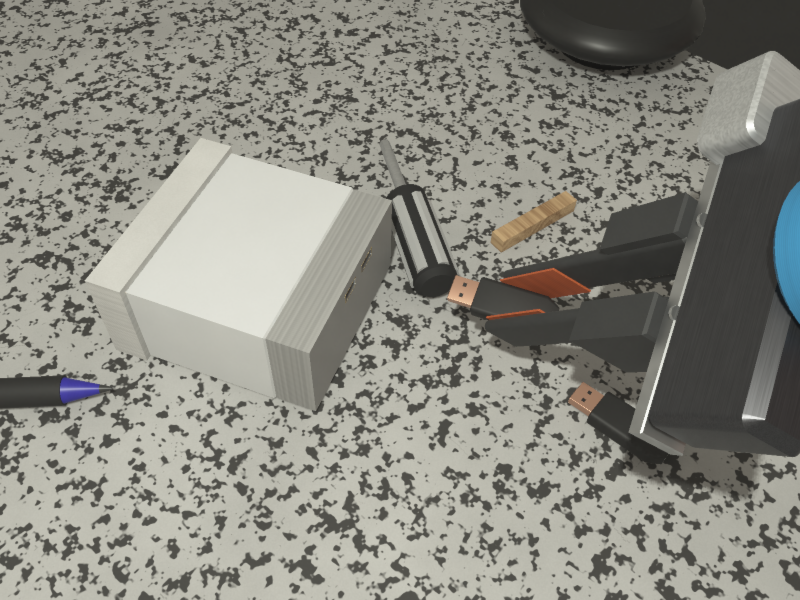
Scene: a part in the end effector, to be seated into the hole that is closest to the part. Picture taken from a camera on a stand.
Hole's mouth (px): (366, 259)
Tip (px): (451, 288)
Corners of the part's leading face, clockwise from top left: (455, 274), (456, 278), (447, 301), (446, 298)
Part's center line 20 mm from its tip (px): (492, 300)
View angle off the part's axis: 79 degrees
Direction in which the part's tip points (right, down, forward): [-0.92, -0.29, 0.25]
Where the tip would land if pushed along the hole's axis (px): (366, 262)
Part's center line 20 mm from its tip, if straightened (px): (492, 300)

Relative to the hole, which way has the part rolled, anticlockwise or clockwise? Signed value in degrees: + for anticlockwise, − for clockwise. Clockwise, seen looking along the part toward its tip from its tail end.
+21

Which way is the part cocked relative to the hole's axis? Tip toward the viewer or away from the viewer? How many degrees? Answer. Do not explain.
3 degrees away

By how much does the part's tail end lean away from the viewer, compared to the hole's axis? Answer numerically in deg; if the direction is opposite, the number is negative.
-3

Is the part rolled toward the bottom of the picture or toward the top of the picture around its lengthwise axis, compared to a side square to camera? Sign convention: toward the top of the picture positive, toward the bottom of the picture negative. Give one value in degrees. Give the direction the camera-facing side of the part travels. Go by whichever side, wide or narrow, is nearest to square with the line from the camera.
+18
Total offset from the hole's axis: 1.9 mm
